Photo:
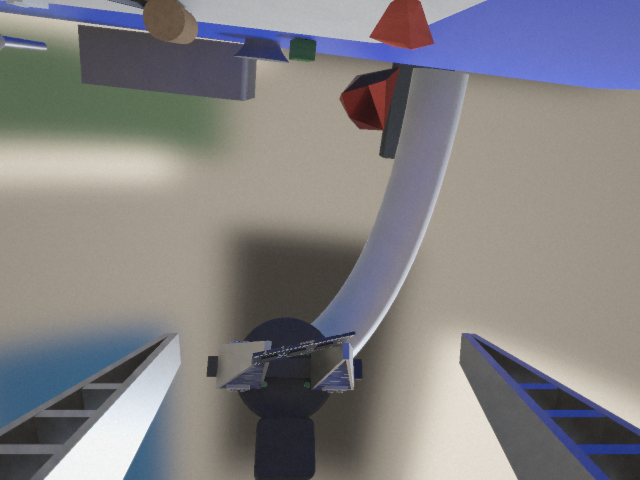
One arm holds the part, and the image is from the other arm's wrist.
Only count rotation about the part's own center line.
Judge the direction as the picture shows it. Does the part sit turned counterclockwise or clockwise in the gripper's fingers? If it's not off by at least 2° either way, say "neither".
Counterclockwise
